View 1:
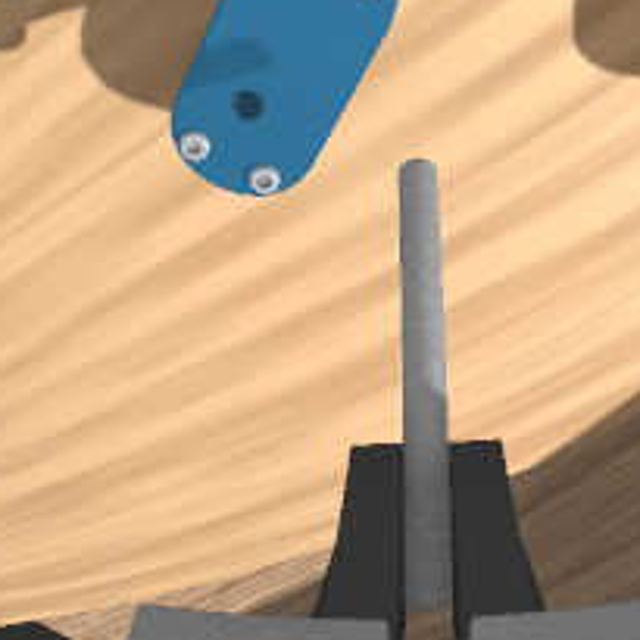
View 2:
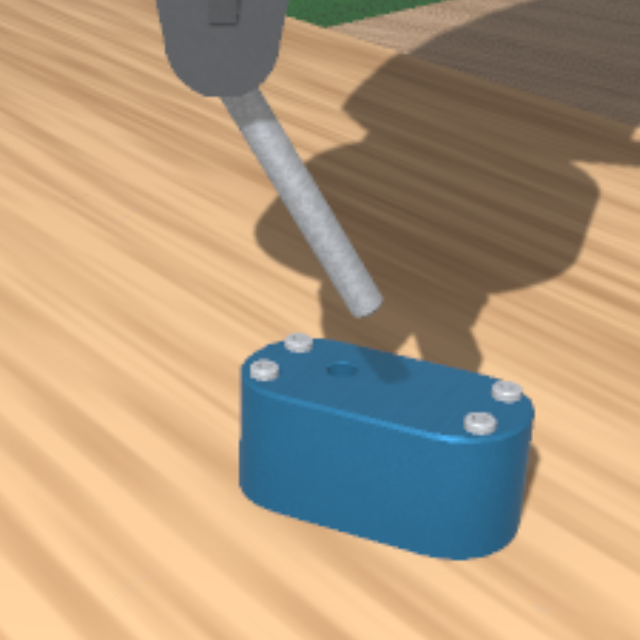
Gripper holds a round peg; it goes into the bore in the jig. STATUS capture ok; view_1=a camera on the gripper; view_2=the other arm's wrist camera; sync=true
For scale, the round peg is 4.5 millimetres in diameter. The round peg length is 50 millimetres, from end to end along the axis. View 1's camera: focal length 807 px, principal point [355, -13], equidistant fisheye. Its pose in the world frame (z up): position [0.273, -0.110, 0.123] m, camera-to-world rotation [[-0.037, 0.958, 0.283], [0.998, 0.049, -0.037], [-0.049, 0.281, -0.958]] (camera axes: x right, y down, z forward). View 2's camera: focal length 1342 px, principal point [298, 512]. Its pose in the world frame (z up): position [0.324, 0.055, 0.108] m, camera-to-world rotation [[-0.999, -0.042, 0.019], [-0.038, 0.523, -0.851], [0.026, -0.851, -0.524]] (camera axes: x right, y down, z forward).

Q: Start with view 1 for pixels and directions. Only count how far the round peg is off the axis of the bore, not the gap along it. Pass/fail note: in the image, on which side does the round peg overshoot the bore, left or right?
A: Right
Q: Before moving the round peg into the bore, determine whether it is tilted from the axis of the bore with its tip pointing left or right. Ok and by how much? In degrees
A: Left, 7 degrees
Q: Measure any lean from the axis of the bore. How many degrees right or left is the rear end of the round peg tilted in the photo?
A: 7° right.
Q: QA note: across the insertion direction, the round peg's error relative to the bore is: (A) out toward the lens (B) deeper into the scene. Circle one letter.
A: A
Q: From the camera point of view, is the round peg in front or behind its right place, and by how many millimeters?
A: In front, 6 mm
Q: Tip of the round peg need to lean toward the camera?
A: No
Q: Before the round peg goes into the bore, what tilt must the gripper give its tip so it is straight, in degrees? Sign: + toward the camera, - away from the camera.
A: -31°
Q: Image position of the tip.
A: [417, 164]
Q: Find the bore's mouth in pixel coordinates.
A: [247, 106]
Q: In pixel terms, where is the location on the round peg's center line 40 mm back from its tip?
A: [427, 513]
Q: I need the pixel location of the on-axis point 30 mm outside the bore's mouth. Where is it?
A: [200, 219]
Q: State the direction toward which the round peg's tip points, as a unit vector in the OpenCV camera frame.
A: [0.01, -0.74, 0.67]
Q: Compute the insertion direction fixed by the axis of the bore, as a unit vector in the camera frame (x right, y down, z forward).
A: [0.05, -0.28, 0.96]
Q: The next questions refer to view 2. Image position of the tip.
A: [369, 310]
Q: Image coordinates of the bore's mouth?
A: [341, 369]
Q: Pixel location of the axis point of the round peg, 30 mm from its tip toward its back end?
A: [248, 107]
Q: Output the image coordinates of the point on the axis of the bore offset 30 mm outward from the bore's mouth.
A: [351, 174]
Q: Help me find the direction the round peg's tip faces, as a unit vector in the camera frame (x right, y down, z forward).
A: [0.50, 0.72, 0.48]
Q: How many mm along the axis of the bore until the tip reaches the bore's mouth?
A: 20 mm
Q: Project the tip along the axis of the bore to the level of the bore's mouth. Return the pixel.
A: [361, 445]
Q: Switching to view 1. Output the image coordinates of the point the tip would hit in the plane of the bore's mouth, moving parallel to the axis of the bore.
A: [414, 96]
